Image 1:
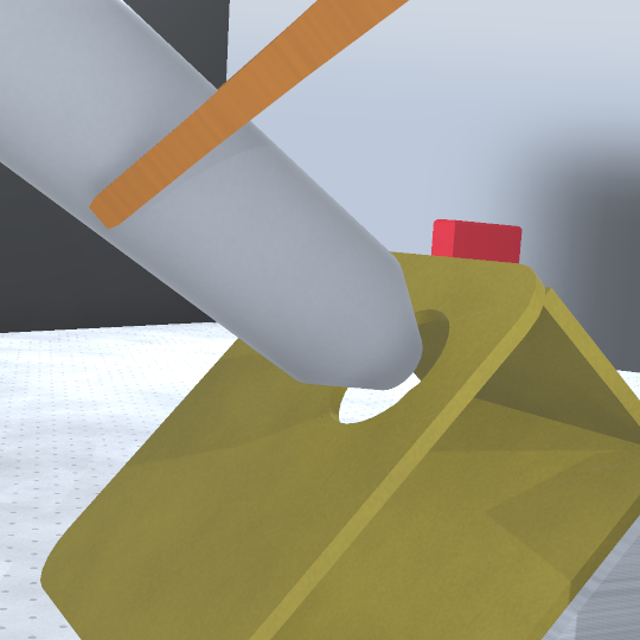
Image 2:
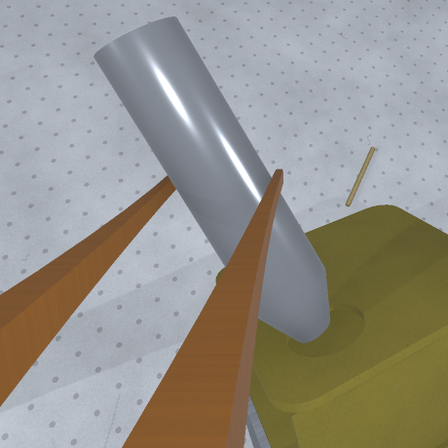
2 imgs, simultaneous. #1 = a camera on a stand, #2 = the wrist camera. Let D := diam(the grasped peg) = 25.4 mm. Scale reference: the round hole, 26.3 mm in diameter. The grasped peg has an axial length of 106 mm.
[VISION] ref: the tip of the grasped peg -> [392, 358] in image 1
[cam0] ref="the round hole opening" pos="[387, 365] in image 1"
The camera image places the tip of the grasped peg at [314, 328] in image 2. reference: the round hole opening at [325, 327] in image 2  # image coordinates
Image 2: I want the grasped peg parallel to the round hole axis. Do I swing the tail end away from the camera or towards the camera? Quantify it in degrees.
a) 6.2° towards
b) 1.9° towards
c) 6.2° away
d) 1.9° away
a
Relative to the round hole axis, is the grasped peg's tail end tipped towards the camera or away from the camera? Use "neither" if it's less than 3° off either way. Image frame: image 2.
Away
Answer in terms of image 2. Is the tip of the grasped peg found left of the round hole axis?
Yes
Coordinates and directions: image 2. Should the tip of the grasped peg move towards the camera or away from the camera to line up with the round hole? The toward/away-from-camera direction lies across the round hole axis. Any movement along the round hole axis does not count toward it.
Away
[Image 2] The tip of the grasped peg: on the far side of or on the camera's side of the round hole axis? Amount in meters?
Camera's side, 0.001 m
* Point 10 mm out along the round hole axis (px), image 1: [351, 325]
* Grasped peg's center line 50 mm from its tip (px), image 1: [189, 189]
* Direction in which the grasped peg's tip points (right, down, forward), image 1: [0.59, 0.42, 0.69]
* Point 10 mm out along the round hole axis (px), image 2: [319, 301]
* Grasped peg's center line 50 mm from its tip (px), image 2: [235, 198]
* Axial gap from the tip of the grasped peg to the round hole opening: 0.002 m
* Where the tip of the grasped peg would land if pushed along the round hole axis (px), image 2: [315, 334]
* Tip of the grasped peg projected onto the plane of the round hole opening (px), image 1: [400, 366]
